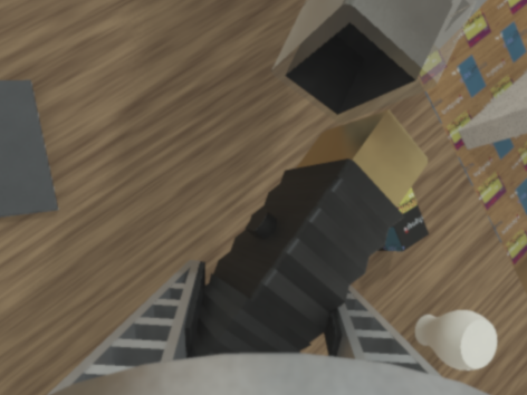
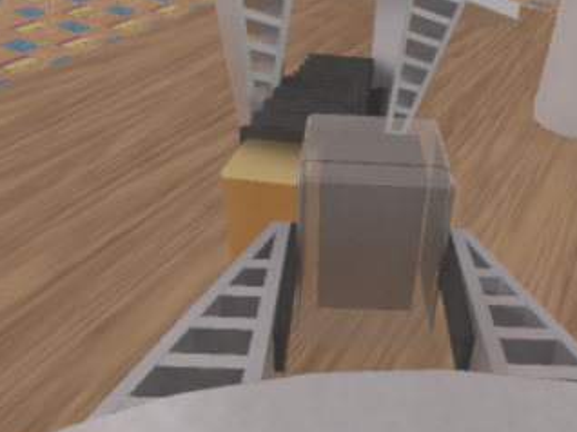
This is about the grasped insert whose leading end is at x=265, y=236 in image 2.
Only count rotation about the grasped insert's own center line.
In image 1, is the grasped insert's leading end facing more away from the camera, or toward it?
Away
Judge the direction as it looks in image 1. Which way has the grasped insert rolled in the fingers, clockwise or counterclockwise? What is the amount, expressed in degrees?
Clockwise, 24 degrees
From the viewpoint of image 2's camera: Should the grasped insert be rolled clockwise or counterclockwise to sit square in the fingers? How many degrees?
Clockwise, 24 degrees
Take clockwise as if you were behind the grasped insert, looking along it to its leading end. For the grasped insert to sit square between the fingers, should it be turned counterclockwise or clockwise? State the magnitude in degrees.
Counterclockwise, 24 degrees
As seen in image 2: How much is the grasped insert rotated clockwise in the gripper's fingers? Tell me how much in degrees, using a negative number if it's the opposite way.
-24
